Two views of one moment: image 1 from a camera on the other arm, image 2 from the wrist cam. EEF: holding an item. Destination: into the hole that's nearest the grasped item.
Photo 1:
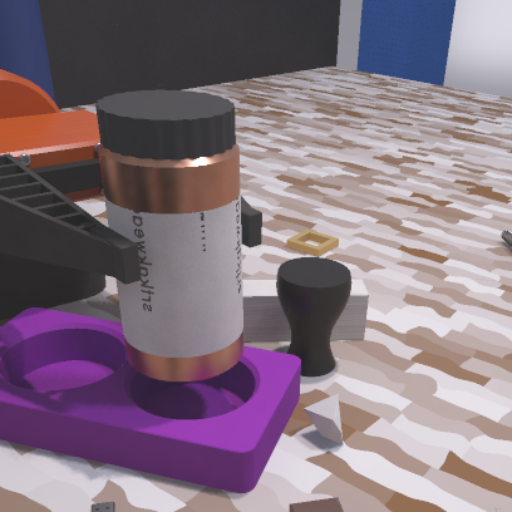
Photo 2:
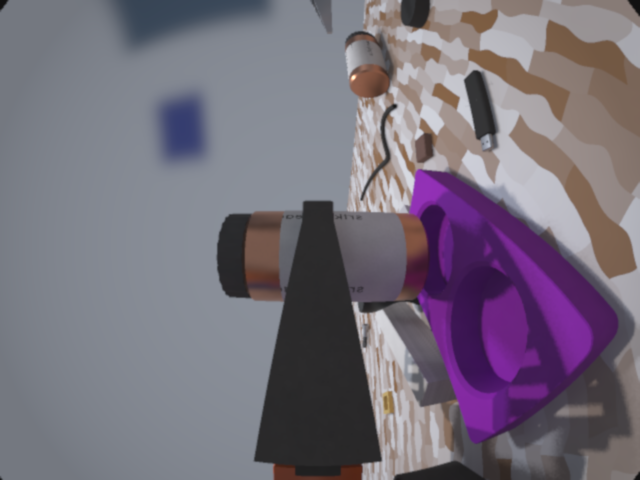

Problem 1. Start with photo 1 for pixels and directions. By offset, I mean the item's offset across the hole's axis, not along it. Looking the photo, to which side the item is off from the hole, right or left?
Left
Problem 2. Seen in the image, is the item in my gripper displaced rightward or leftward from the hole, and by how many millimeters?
Leftward, 2 mm
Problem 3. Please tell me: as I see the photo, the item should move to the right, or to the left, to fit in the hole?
To the right
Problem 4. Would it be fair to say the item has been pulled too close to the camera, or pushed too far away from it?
pushed
